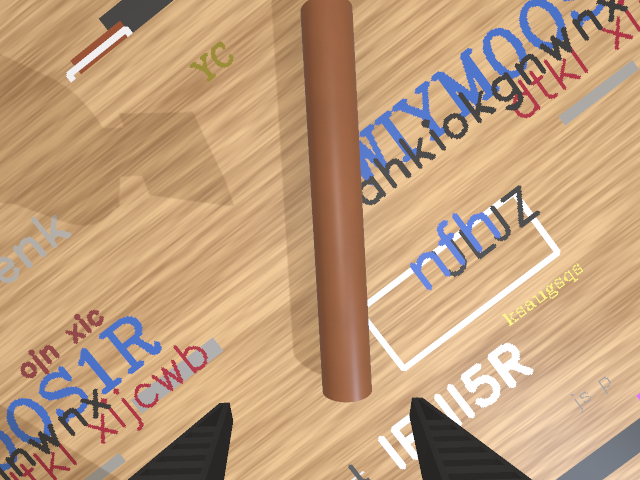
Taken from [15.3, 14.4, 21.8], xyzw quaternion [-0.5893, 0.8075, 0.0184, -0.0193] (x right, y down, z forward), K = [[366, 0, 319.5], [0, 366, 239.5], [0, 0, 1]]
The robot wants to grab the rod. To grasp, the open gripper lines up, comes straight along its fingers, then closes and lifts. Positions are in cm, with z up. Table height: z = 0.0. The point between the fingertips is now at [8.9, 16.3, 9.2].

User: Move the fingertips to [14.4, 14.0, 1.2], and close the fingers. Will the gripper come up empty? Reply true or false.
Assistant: false

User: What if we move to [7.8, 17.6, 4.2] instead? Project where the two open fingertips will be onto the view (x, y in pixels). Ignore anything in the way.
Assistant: [237, 387] and [366, 383]

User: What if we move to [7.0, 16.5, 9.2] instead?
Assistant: [242, 464] and [420, 459]

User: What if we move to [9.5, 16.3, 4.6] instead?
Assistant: [250, 350] and [382, 346]
